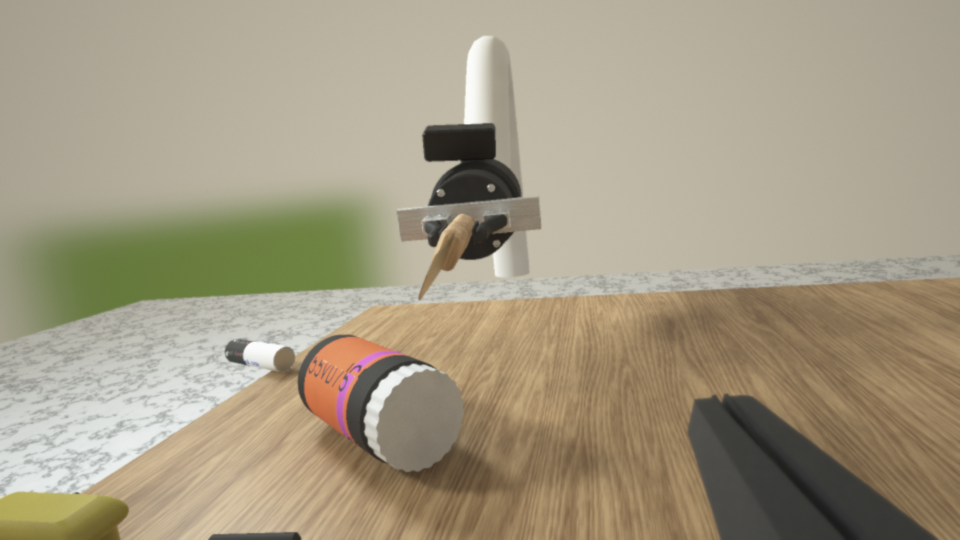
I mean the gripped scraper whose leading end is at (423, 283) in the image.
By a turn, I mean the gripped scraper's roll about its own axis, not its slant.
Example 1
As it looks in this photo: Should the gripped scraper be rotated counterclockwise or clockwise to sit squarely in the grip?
Counterclockwise
